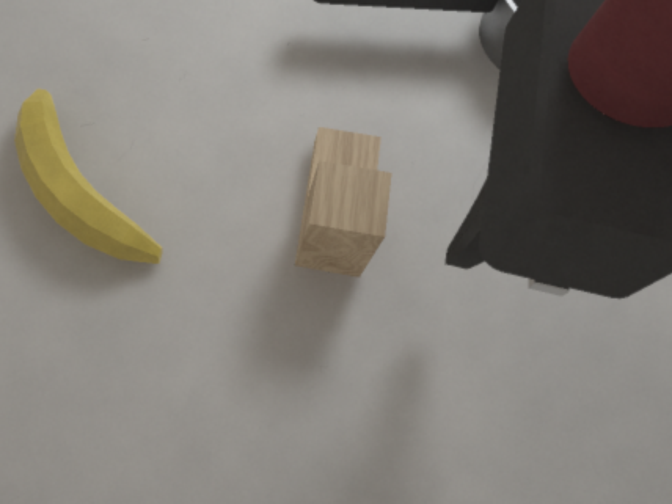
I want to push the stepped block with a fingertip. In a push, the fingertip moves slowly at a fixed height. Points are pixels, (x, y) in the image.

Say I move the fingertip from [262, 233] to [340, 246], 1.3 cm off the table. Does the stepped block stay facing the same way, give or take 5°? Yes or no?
No
